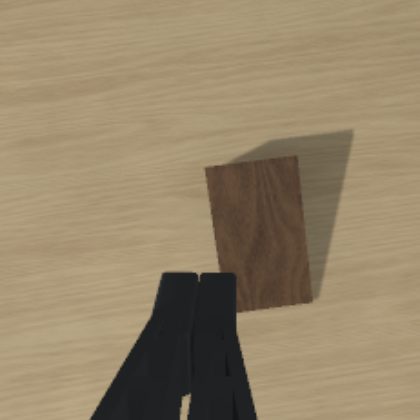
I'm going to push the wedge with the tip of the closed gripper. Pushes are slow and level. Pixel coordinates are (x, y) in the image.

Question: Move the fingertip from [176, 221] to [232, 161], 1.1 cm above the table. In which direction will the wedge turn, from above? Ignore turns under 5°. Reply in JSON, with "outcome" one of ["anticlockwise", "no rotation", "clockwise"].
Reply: {"outcome": "clockwise"}
